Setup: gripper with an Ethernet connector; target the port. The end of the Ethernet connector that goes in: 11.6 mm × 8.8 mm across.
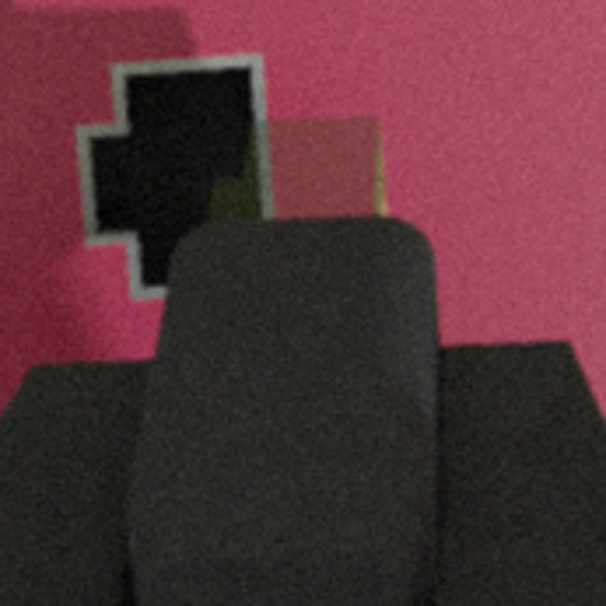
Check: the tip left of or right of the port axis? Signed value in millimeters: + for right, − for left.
6.1
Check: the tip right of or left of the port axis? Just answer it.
right
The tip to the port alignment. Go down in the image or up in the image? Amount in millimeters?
up, 0.8 mm
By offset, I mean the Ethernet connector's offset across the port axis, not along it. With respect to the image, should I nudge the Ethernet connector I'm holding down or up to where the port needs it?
up
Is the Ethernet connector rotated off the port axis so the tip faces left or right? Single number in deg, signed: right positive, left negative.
7
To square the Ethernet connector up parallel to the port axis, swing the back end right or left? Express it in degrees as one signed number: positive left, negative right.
-7
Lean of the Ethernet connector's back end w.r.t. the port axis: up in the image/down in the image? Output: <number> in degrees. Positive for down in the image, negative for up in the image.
18
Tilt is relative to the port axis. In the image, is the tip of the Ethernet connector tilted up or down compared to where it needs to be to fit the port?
up
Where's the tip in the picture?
[323, 216]
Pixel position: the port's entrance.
[196, 177]
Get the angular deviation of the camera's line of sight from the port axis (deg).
7 deg
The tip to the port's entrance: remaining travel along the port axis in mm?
Unclear from nearly end-on: probably 1 to 19 mm. A side view would help.
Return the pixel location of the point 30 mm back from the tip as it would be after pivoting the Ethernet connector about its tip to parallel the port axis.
[385, 306]
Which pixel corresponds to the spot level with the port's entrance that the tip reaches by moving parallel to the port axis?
[304, 188]
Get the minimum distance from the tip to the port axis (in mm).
6.1 mm
